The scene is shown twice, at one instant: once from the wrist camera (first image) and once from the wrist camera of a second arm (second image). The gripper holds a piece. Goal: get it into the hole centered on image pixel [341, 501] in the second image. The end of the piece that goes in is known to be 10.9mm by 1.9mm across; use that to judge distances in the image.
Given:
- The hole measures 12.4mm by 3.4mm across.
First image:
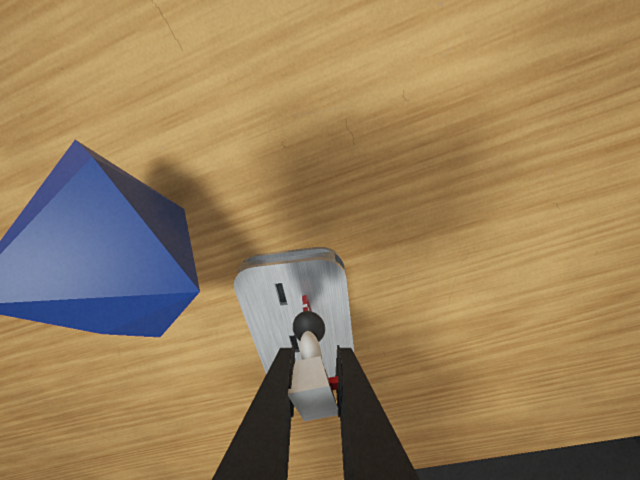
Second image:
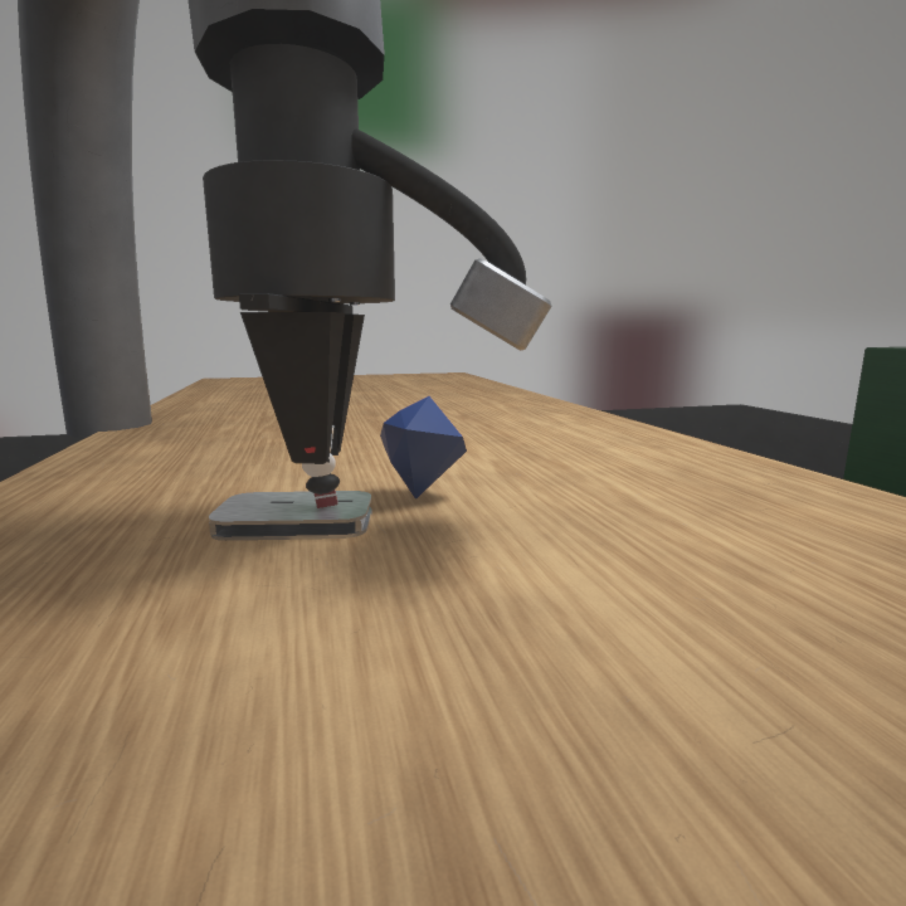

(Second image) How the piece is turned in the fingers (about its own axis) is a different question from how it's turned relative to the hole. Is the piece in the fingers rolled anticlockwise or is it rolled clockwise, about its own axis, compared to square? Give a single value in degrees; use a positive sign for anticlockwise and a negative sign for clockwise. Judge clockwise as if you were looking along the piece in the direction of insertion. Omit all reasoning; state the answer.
12
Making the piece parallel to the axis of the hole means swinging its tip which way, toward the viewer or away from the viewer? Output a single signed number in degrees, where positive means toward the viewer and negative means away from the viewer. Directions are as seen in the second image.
3
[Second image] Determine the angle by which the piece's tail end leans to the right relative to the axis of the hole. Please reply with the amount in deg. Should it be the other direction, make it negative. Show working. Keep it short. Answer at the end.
Tip at (327,506)
20 mm back along its center line: (320,470)
If it were straight, that would be at (325,469)
The difference has a component of 5.7 px to the left
At about 2.0 px/mm, that's 5.7 / 2.0 = 2.8 mm
Its tail end leans asin(2.8 / 20) = 8° that way, so its tip points to the right
Answer: -8
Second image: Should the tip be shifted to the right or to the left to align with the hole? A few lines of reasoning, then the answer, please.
Tip at (327,506), hole at (341,501)
Gap along the axis ≈ 0.9 mm
Pushed straight in, it lands at (327,507)
Its miss has a component of 13.6 px to the left
Scale that way ≈ 1.92 px/mm
Offset = 13.6 / 1.92 = 7.1 mm
Answer: right
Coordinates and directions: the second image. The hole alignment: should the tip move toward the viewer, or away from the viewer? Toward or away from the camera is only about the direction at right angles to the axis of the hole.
away
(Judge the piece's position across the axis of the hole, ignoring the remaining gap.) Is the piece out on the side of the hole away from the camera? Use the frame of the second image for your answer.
No
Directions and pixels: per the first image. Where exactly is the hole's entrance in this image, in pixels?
(281,294)
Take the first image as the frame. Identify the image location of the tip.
(306,302)
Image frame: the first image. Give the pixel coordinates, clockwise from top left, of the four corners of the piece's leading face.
(302,295), (306,294), (311,309), (307,310)
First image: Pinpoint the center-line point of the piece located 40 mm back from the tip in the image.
(315,401)
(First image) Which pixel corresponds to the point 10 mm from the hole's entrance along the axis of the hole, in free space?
(278,311)
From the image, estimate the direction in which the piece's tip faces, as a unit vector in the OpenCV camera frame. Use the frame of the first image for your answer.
[-0.09, -0.60, 0.79]
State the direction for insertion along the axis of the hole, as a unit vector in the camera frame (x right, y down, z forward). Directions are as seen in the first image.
[0.00, -0.51, 0.86]
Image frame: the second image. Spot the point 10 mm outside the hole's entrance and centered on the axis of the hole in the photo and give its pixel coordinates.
(340,483)
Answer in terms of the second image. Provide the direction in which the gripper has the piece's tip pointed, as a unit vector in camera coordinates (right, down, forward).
[0.13, 0.95, 0.30]
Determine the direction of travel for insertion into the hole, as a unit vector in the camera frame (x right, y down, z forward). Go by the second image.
[0.00, 0.98, 0.22]
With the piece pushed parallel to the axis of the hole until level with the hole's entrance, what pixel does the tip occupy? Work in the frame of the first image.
(306,301)
